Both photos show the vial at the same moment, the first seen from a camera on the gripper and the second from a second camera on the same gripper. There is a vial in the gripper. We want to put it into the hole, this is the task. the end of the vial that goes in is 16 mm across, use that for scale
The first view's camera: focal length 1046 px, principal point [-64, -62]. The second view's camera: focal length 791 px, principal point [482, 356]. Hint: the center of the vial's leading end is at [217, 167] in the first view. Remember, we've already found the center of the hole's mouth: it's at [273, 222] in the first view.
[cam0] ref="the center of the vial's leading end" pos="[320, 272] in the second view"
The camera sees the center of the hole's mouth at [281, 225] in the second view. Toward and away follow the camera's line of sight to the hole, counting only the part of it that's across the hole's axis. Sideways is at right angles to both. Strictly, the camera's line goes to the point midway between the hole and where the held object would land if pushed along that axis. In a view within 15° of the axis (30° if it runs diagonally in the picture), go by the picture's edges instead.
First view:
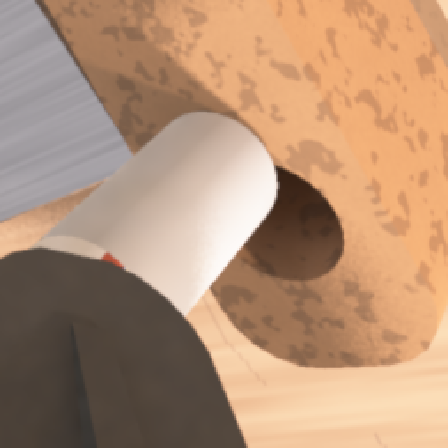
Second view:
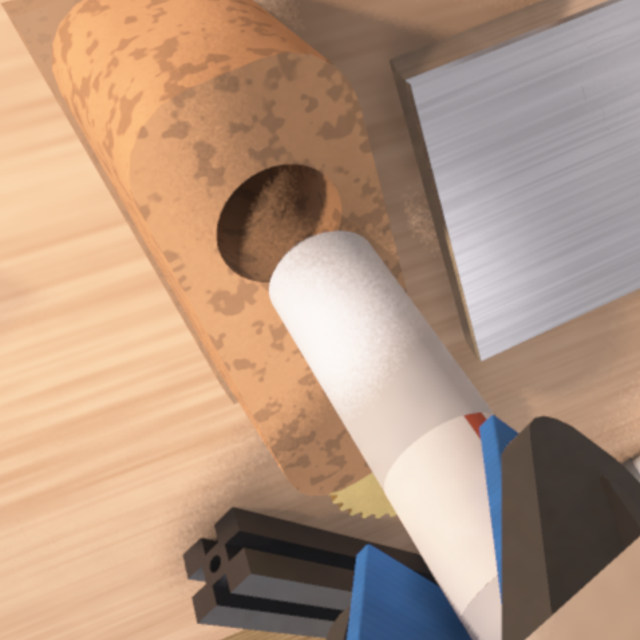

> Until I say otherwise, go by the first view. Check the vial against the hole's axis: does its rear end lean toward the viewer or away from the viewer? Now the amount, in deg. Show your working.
If it were straight, the vial would be seen about 42° from end-on
It's seen about 35° from end-on
Its rear end leans 42 - 35 = 7° toward the viewer, so its tip points away from the viewer
=> Toward, 7 degrees
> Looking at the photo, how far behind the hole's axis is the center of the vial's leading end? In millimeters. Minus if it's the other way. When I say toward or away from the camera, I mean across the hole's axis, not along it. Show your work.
The first view: tip at [217, 167], hole at [273, 222]
The second view: tip at [320, 272], hole at [281, 225]
Let g be the gap along the axis, d the offset away from the first view's camera, and s the offset to the right in the first view
s ≈ -9.1 mm
In the first view it looks -1.9 mm out along the axis: 0.67 g + 0.74 d + 0.03 s = -1.9
In the second view it looks -0.2 mm across the axis (right is positive): 0.95 d - 0.31 s = -0.2
Solving: g = 1.1 mm, d = -3.2 mm
=> -3.2
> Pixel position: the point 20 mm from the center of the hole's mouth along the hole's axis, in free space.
[210, 322]
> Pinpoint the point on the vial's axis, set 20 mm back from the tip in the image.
[148, 240]
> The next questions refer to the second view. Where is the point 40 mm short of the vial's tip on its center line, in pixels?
[466, 492]
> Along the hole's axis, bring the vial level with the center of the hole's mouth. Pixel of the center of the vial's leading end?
[317, 268]
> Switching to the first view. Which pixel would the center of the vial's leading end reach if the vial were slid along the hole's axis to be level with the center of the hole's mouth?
[221, 163]
